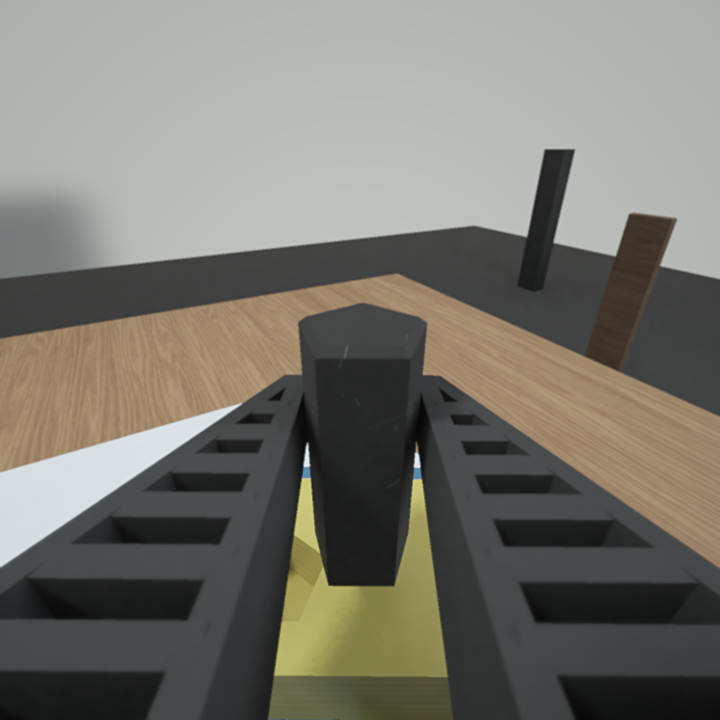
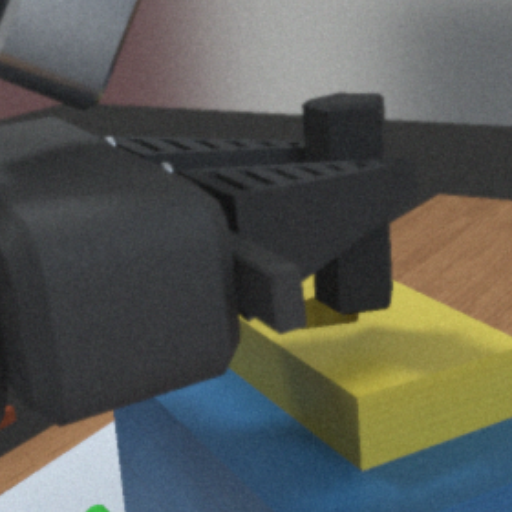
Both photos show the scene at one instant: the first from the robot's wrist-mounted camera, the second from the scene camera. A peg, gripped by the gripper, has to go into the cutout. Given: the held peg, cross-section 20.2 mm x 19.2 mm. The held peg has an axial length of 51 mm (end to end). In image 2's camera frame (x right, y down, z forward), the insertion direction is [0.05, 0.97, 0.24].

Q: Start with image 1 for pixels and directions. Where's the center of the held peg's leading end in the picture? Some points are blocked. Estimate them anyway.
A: (361, 549)

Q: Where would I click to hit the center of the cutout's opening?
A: (272, 573)

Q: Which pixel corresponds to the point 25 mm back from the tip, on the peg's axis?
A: (361, 459)

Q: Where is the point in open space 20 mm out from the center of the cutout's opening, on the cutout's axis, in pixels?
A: (261, 510)

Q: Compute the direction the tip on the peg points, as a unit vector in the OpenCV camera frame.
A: [0.00, 0.88, 0.48]

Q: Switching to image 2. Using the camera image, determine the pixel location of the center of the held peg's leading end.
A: (357, 302)

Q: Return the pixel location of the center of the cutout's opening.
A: (321, 312)

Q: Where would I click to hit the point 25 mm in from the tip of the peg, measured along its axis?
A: (352, 205)

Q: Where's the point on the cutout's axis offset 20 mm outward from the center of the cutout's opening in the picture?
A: (317, 240)

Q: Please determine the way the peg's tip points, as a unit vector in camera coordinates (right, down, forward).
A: [0.05, 0.97, 0.24]

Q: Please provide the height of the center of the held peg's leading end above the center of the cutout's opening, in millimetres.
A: 8.8

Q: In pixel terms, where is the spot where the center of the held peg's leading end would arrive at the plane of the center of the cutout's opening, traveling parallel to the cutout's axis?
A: (359, 335)

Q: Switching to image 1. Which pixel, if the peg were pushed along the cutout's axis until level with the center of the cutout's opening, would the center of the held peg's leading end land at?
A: (361, 575)

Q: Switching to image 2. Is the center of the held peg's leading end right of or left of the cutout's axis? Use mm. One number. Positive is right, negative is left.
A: 9.3

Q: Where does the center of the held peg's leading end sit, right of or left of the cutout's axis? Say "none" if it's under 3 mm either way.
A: right

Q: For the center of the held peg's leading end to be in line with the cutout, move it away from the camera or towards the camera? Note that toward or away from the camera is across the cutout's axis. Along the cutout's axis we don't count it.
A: away

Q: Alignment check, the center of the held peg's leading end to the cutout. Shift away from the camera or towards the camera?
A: away

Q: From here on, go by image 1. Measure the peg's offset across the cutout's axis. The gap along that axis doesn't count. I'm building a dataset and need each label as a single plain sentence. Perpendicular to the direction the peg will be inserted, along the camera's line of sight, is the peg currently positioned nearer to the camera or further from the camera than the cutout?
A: It is positioned nearer to the camera.

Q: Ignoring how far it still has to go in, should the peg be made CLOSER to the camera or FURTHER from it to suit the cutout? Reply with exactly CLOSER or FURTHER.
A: FURTHER

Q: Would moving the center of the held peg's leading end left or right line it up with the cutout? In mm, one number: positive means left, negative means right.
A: 19.4

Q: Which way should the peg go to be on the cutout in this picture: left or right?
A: left
